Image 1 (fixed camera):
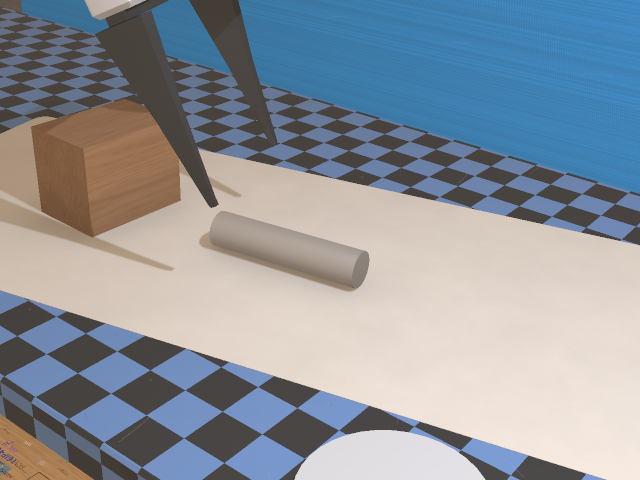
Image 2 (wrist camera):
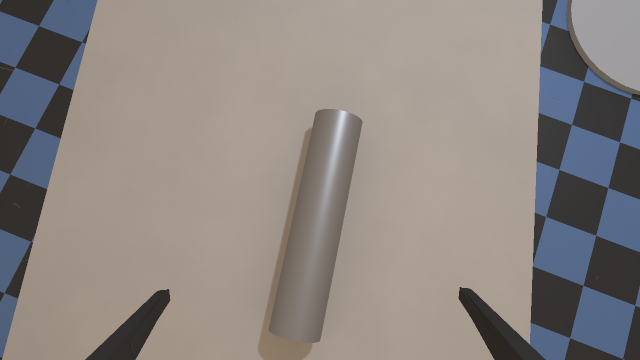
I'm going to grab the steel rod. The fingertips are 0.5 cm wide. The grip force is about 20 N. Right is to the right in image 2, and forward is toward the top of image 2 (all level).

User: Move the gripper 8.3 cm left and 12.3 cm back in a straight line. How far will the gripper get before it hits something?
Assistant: About 12.1 cm
